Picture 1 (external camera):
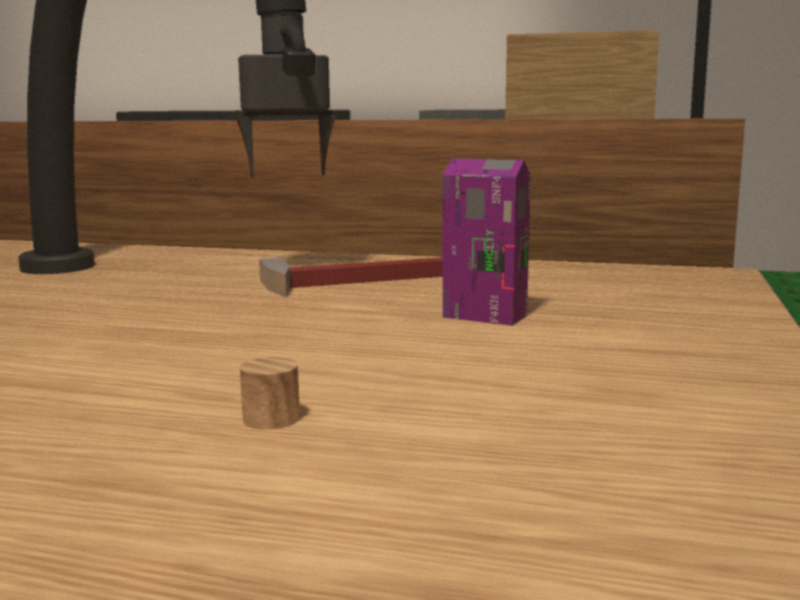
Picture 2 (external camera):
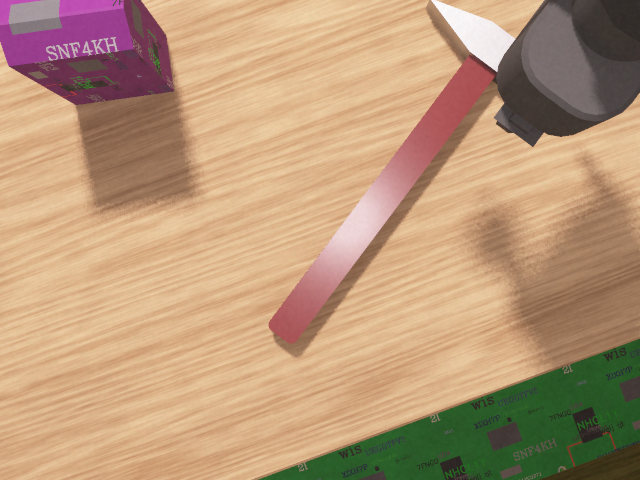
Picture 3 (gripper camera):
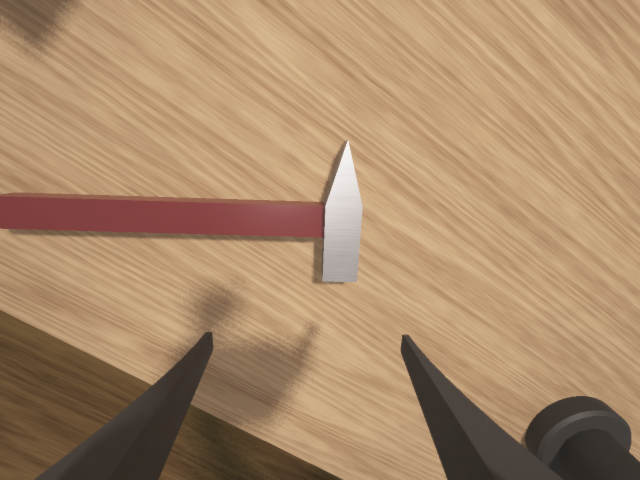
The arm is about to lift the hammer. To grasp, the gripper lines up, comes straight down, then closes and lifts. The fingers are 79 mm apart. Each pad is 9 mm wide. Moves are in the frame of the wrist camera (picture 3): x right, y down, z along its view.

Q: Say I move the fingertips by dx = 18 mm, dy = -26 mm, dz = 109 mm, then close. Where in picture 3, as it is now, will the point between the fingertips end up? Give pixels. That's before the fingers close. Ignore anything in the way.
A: [336, 261]

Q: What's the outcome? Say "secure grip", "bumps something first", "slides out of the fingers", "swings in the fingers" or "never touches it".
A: secure grip

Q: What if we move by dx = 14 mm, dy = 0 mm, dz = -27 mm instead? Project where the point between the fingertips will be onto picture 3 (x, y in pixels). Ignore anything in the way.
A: [347, 368]

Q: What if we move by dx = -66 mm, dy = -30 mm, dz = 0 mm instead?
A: [149, 269]
